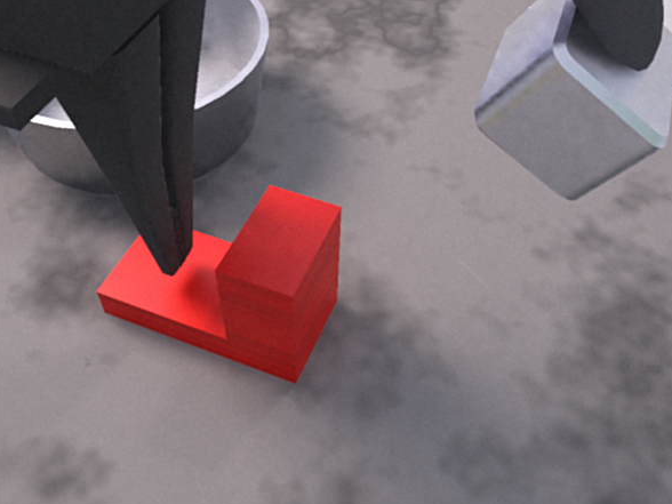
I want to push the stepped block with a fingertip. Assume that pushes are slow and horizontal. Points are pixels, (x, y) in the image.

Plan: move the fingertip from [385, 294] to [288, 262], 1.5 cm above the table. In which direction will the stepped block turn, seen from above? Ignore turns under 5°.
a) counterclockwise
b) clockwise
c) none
a

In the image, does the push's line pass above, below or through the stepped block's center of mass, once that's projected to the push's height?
Above it

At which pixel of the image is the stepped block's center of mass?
[249, 286]

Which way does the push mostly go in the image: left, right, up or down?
left
